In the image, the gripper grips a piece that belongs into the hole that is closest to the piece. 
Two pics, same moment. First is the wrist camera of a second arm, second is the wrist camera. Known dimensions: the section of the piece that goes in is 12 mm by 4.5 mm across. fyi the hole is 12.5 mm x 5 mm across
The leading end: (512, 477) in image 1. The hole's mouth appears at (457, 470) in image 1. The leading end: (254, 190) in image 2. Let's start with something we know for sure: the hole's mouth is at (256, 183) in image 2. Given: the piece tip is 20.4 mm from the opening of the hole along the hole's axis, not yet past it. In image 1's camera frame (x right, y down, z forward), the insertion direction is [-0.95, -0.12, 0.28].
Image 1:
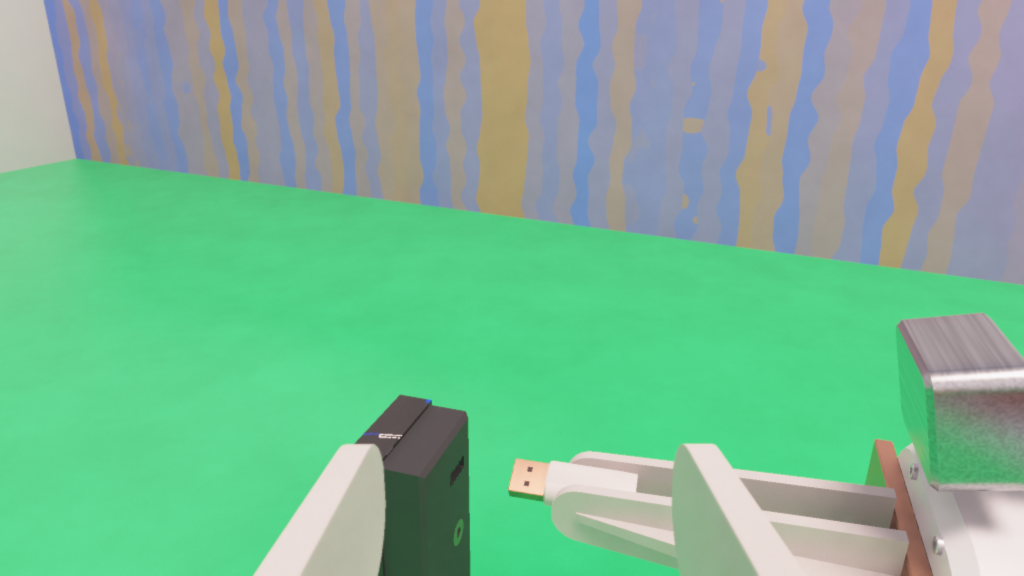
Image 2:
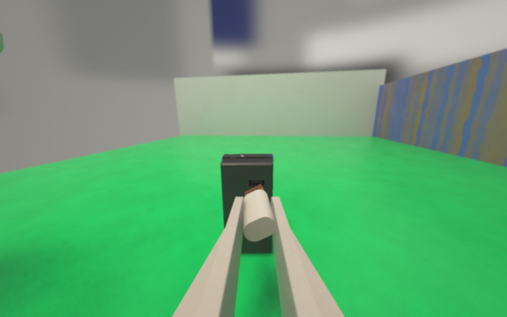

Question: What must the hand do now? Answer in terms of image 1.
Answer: Tilt the piece's rear end 2 degrees down in the image and 4 degrees closer to the camera, pivoting on its leading end. Turn it 26 degrees clockwise, as seen from its rear end. Shift the piece 1.5 mm down in the image and 3.0 mm farther from the camera. Then push it straight in.
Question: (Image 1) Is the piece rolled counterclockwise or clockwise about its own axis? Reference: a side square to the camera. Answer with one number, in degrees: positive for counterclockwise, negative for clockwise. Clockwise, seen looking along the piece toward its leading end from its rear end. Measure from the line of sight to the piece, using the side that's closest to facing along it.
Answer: -28
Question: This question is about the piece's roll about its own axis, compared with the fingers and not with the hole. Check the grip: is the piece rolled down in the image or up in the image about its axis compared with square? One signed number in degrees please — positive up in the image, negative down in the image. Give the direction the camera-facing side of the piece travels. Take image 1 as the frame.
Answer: -26
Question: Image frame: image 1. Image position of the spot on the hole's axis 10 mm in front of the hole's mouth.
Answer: (484, 476)
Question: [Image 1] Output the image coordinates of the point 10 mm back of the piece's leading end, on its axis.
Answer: (541, 481)
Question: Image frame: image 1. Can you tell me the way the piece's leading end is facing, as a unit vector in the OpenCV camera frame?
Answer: [-0.97, -0.10, 0.21]
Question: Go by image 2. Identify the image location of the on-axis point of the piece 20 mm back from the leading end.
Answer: (256, 205)
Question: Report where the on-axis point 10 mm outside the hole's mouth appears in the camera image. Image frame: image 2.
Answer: (256, 188)
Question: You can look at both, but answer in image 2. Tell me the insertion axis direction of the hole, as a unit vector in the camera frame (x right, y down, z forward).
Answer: [0.02, -0.24, 0.97]
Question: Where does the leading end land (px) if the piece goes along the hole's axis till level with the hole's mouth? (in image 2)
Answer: (254, 179)
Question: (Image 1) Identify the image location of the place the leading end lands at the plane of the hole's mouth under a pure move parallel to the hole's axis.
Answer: (455, 465)
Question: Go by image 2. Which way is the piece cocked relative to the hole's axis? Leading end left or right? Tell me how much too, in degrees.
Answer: 4 degrees left
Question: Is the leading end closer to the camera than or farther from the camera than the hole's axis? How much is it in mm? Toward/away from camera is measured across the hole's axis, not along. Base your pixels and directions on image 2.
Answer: 3.0 mm closer
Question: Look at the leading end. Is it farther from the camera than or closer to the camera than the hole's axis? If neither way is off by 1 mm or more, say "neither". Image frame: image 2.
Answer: closer
